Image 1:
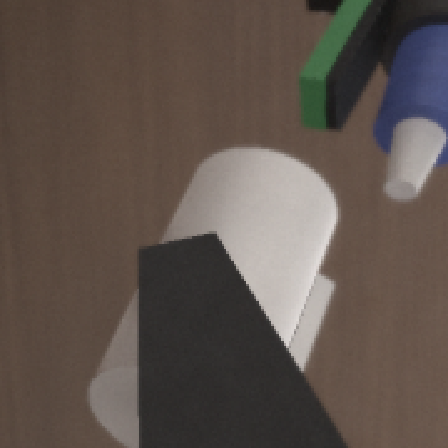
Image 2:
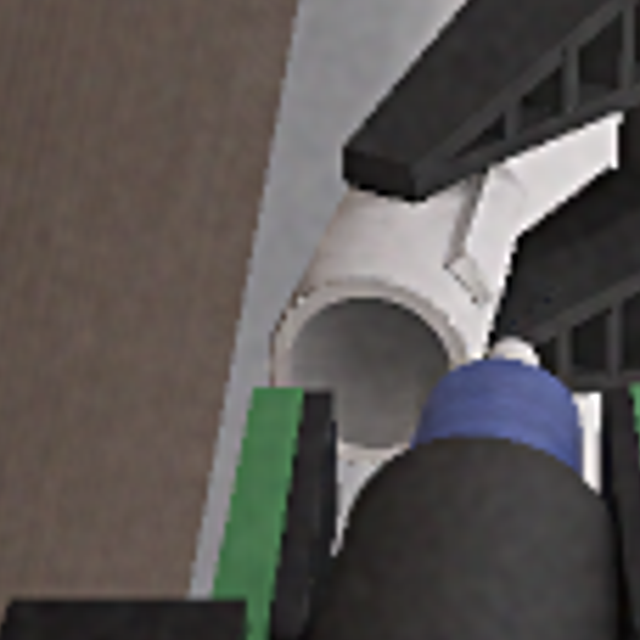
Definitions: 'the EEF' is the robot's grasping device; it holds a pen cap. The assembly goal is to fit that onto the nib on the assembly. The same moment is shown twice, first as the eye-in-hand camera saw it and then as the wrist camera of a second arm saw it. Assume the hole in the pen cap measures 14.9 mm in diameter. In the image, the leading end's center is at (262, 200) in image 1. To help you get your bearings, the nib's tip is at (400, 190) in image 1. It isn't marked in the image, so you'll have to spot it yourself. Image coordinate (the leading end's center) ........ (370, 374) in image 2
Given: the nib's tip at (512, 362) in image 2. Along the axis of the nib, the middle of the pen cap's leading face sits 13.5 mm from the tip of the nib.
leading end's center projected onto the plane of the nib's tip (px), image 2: (346, 451)
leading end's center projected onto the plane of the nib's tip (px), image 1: (293, 130)
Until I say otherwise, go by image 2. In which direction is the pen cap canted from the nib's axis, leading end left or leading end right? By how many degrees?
2° left
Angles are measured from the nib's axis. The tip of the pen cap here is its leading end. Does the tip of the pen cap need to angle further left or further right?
Further right
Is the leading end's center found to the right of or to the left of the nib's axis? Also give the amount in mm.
11.4 mm left
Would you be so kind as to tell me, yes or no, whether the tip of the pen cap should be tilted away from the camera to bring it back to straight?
Yes
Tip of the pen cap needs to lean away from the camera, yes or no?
Yes
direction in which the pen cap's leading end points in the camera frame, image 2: [-0.12, 0.46, -0.88]
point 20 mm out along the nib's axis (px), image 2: (529, 256)
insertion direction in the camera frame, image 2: [-0.11, 0.52, -0.85]
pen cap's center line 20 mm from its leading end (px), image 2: (402, 289)
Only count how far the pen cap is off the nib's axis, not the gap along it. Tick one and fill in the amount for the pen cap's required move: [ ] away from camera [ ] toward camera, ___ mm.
Toward camera, 11.8 mm
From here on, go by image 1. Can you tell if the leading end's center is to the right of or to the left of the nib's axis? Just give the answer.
left
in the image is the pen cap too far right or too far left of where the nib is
too far left
